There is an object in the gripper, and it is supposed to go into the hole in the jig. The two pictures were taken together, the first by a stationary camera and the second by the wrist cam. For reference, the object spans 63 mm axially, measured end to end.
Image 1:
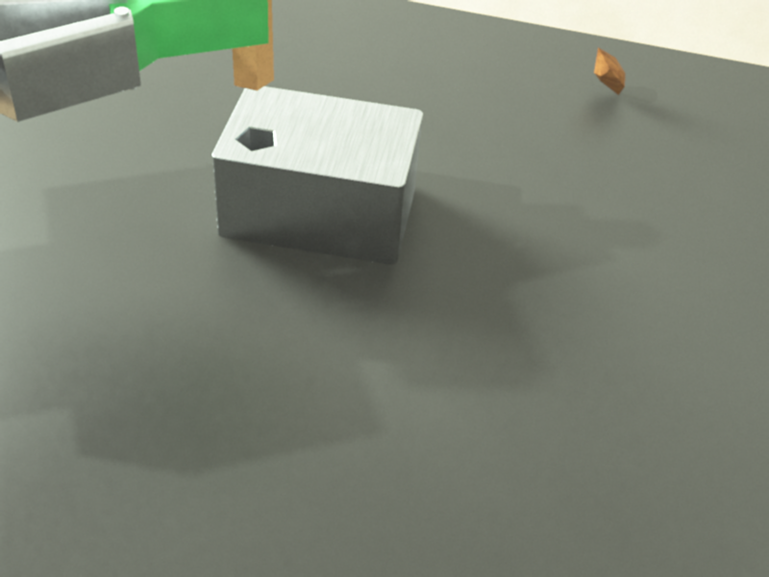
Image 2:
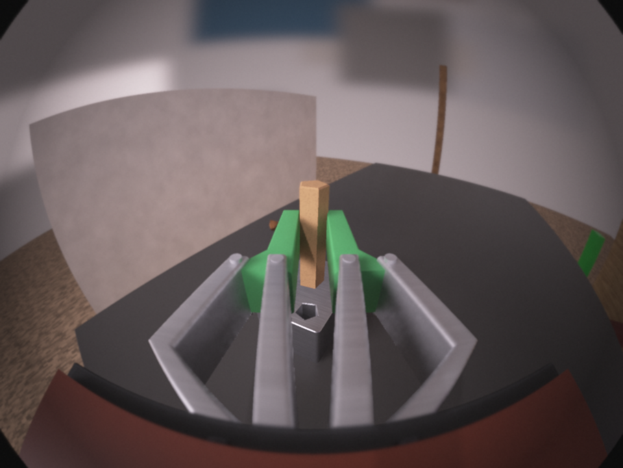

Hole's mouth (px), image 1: [257, 138]
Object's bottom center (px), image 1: [252, 80]
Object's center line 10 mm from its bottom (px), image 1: [251, 58]
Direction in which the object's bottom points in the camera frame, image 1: [-0.06, 0.70, 0.71]
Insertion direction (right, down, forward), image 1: [-0.06, 0.72, 0.70]
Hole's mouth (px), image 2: [307, 310]
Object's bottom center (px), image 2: [311, 281]
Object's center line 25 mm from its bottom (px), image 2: [311, 248]
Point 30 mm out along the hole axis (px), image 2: [306, 279]
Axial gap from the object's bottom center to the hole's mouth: 30 mm
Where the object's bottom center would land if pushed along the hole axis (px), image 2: [311, 312]
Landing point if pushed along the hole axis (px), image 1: [254, 143]
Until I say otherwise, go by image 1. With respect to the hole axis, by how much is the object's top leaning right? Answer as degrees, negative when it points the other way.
-0.5
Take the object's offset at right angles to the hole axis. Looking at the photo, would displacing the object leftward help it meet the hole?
No
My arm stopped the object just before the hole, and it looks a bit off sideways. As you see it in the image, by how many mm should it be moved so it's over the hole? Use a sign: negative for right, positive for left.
-1 mm
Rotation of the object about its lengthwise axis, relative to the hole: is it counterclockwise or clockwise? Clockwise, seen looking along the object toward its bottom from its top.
Counterclockwise
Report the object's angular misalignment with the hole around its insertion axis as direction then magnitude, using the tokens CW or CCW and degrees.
CCW 27.5
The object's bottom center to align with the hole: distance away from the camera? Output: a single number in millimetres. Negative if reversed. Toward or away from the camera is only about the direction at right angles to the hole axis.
3
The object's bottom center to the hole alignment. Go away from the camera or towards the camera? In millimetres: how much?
Away, 3 mm
